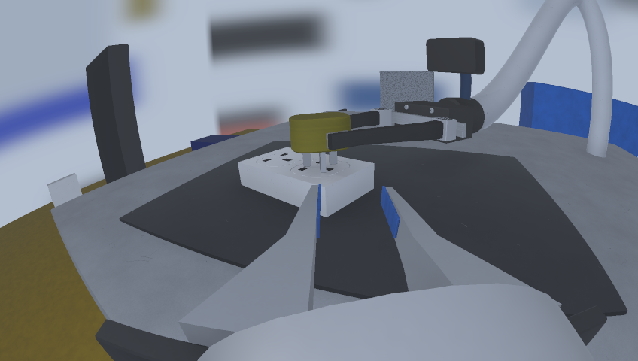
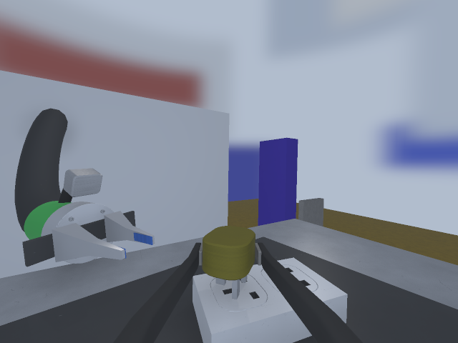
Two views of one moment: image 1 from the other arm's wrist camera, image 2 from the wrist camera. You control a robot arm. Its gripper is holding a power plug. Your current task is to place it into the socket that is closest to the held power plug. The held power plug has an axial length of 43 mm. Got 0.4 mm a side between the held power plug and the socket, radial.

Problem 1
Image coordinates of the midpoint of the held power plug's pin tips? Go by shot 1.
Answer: [321, 168]
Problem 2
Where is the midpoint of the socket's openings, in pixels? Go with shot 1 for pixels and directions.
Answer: [320, 167]
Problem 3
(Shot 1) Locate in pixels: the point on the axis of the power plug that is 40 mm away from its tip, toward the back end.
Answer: [319, 119]
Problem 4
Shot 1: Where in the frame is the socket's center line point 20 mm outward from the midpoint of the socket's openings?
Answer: [319, 143]
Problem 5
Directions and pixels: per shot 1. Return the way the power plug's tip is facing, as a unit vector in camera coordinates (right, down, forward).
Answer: [0.05, 0.93, 0.37]
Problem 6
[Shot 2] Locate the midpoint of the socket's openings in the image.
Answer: [237, 289]
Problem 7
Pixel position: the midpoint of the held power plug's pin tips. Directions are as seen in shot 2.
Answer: [229, 285]
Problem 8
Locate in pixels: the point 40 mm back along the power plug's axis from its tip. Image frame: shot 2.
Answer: [230, 237]
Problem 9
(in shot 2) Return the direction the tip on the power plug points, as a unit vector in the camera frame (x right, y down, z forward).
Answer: [-0.02, 1.00, 0.03]
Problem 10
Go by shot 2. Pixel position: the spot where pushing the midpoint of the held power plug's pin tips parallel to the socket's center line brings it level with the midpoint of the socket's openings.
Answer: [229, 287]
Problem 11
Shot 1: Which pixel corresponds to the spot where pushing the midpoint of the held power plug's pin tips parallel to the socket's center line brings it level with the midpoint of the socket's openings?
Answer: [321, 170]
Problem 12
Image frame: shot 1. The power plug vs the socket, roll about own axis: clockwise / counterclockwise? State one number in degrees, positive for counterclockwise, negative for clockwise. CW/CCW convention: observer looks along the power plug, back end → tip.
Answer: -41
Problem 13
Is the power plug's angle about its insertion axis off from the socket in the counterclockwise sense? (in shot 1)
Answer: No.
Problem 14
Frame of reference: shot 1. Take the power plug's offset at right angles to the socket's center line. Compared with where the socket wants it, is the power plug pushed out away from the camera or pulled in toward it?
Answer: Pulled in
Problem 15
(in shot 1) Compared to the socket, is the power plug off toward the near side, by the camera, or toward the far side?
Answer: Toward the near side, 7.2 mm.
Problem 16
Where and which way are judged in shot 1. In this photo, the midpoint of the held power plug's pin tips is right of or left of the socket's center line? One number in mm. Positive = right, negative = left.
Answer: 1.0
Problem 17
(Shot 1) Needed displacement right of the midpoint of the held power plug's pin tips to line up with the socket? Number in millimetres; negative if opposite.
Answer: -1.0
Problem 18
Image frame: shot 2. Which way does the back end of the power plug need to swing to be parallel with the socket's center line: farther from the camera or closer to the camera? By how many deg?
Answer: 0 degrees
